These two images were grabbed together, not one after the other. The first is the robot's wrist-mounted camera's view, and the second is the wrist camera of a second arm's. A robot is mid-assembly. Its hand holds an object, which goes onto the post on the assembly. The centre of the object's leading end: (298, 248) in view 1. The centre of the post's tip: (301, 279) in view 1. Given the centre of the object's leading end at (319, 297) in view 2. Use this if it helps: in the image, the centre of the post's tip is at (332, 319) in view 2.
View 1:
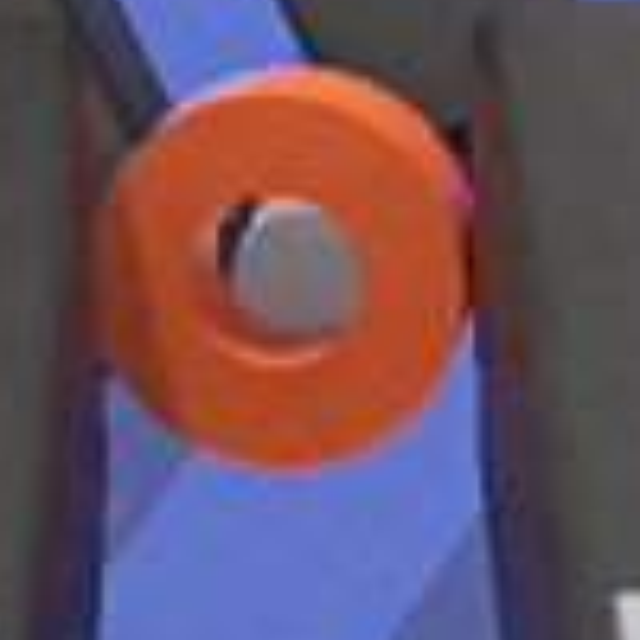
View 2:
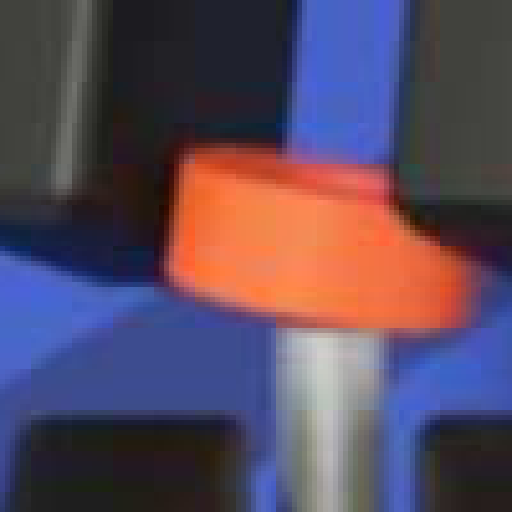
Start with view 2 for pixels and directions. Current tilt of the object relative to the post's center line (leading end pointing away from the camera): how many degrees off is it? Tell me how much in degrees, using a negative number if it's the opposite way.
-2
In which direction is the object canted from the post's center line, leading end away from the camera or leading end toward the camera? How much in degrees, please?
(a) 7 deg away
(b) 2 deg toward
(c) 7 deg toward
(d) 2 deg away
b
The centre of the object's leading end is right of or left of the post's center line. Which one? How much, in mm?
left, 0.7 mm
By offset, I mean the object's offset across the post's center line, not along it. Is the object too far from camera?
No
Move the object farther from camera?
Yes
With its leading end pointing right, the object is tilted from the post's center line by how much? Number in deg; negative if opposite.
-9
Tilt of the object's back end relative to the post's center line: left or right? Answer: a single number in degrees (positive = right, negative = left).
9
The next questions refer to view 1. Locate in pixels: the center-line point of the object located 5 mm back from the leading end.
(278, 274)
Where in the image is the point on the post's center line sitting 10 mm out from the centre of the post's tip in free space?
(291, 308)
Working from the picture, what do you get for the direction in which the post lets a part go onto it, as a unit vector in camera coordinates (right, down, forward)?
[0.04, -0.02, 1.00]
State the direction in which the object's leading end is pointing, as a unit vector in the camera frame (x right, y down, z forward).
[0.16, -0.13, 0.98]
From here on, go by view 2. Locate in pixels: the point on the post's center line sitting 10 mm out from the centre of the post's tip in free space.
(330, 131)
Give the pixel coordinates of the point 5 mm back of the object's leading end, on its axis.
(334, 203)
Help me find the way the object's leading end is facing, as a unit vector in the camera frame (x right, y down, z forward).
[-0.15, 0.97, 0.16]
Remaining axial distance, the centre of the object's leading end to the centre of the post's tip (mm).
1.4 mm
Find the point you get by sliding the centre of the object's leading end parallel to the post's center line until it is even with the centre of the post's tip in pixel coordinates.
(319, 324)
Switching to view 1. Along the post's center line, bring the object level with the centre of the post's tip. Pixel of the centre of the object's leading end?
(299, 244)
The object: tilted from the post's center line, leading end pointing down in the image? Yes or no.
no
